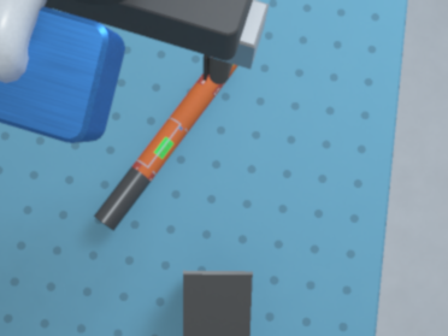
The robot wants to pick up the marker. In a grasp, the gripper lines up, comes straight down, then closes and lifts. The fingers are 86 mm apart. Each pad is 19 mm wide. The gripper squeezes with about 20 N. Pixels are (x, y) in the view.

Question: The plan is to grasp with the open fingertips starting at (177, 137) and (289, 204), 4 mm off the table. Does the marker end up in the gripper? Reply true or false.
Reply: false
